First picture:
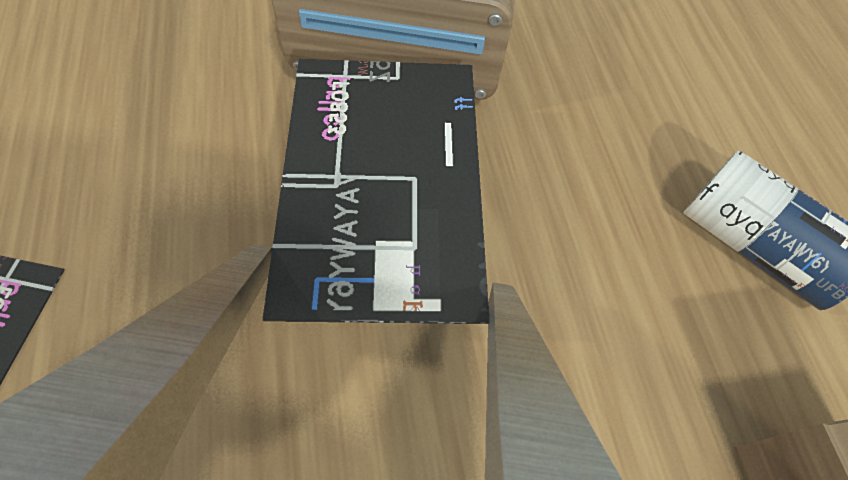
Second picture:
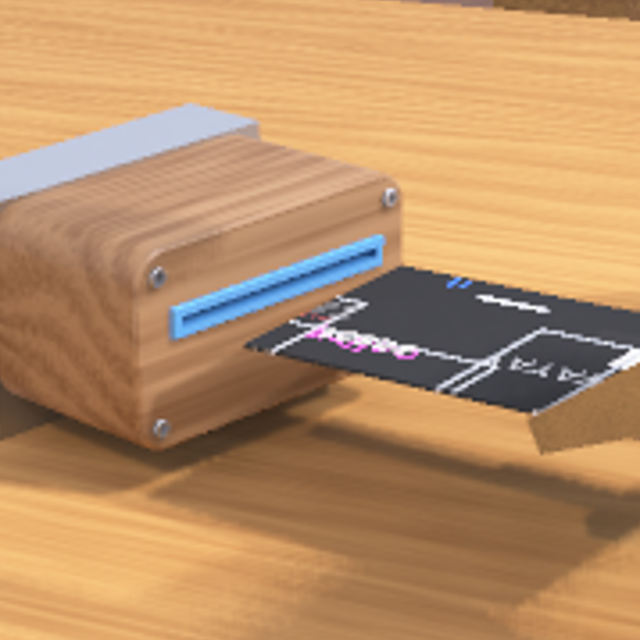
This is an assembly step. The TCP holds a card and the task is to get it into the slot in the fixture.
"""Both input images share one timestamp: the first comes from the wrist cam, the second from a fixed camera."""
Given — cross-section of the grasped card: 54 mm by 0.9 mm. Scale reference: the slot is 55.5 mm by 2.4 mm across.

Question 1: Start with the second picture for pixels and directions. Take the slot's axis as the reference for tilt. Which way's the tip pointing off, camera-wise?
Toward the camera.

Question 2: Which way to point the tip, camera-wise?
Away from the camera.

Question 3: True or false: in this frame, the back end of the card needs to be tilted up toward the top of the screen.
False

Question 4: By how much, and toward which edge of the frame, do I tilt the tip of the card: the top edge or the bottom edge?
5° toward the top edge
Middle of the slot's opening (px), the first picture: (391, 33)
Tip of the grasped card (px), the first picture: (386, 62)
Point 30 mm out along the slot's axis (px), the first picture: (373, 103)
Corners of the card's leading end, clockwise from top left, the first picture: (303, 58), (467, 64), (467, 66), (303, 60)
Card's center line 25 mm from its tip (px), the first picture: (384, 124)
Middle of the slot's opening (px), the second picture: (282, 286)
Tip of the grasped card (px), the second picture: (324, 305)
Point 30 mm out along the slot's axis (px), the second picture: (391, 321)
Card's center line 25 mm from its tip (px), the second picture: (430, 327)
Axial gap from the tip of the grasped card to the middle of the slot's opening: 0.0115 m
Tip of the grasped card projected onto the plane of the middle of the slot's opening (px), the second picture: (284, 291)
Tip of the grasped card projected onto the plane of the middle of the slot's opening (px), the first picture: (392, 36)
